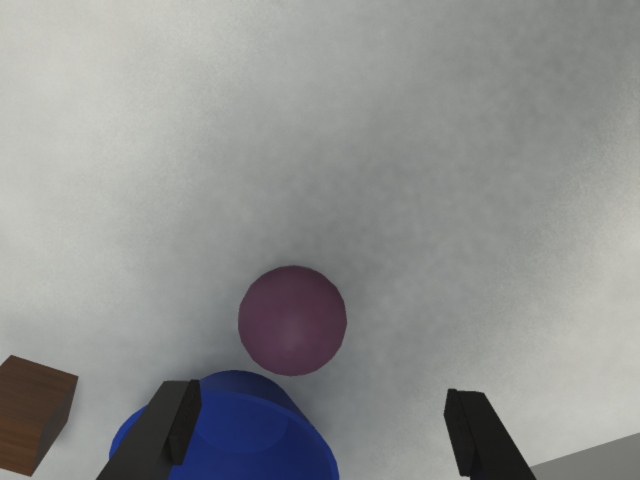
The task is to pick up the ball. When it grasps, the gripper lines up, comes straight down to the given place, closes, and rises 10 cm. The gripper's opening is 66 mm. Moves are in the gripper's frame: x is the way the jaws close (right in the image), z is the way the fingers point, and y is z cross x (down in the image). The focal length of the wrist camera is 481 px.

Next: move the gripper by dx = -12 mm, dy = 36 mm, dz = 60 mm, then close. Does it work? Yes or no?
No

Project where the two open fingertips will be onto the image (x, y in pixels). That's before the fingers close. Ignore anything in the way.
(215, 354) and (373, 360)

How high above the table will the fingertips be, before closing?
55 mm

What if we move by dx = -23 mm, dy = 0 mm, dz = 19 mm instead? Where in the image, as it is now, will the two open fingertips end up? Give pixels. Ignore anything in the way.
(141, 344) and (355, 352)

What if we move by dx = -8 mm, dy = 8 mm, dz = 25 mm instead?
(196, 355) and (400, 362)

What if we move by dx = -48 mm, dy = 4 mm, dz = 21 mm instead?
(67, 348) and (275, 355)

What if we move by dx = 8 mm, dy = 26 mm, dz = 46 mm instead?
(258, 358) and (432, 364)
